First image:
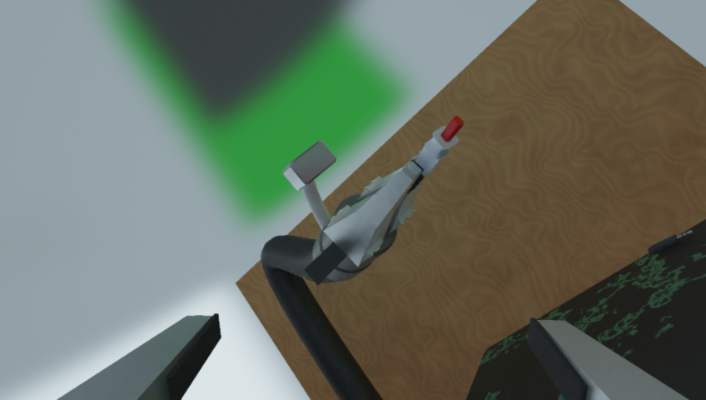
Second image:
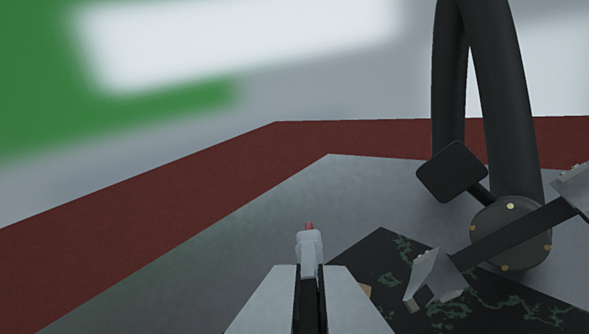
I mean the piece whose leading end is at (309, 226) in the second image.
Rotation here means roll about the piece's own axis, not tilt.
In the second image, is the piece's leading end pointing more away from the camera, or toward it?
away
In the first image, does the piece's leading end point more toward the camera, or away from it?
toward
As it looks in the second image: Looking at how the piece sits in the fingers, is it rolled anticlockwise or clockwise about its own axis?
anticlockwise
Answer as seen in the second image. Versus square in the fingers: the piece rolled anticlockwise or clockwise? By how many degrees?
anticlockwise, 9°
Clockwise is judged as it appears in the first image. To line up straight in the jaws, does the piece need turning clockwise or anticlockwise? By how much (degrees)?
anticlockwise, 9°
